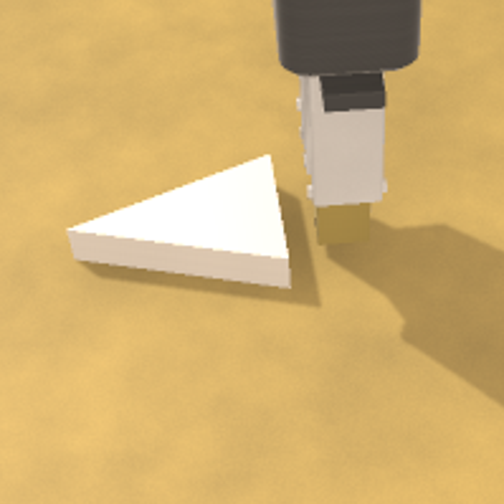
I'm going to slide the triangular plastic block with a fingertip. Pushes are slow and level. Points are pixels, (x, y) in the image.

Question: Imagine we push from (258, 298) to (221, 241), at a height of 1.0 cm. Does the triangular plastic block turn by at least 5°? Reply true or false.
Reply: true
